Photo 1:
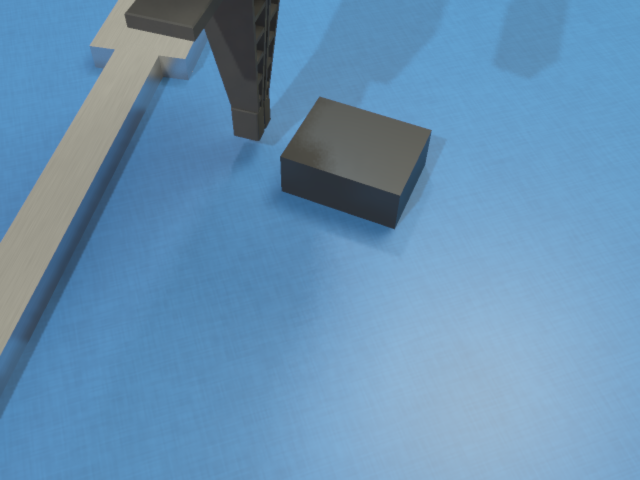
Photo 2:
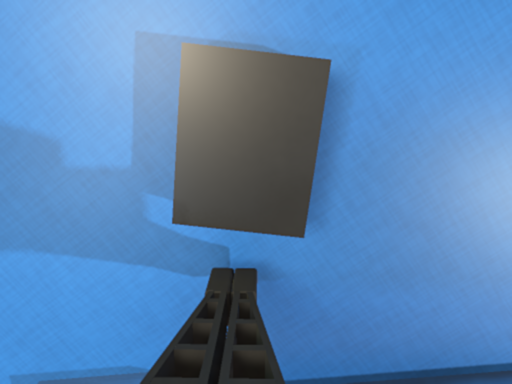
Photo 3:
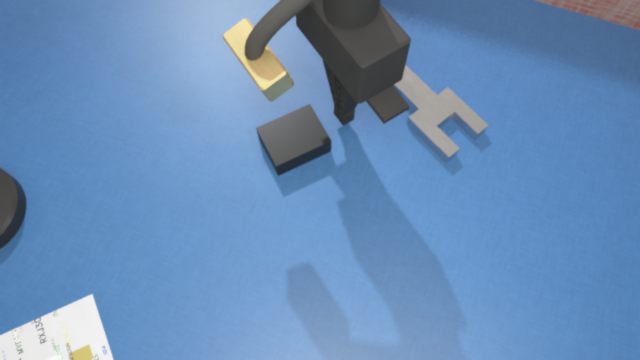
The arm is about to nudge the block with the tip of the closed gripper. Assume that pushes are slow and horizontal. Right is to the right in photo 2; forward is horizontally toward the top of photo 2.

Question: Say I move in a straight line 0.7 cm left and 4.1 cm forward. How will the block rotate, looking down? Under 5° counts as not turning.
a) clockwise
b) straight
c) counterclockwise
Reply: a

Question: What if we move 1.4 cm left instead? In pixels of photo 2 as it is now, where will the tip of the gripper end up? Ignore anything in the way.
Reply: [198, 283]

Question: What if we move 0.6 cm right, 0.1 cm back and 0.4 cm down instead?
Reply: [250, 279]
